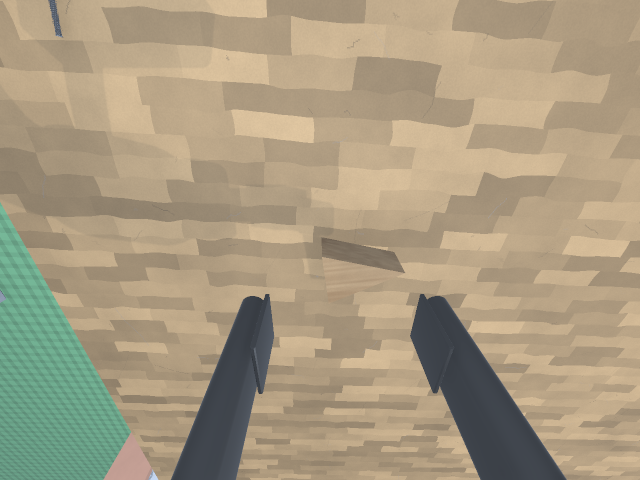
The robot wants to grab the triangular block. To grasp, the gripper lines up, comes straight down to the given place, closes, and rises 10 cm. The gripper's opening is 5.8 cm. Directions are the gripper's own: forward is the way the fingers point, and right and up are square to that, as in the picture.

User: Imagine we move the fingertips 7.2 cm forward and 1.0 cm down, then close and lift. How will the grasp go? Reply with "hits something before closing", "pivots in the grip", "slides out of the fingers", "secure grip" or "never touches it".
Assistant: hits something before closing

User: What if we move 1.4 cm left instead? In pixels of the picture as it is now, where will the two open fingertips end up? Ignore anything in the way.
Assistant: (238, 315) and (380, 315)

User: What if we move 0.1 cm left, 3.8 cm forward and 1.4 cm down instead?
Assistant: (283, 284) and (385, 284)

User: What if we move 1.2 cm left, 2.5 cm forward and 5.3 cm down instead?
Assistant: (266, 351) and (363, 351)

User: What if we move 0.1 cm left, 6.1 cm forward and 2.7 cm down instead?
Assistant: (289, 279) and (375, 279)

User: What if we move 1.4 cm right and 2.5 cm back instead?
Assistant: (303, 372) and (484, 372)

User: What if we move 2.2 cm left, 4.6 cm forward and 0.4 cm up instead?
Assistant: (245, 251) and (348, 251)

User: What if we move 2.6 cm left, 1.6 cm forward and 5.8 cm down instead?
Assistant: (239, 371) and (341, 371)

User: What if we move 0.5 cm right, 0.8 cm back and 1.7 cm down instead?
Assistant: (284, 360) and (426, 360)
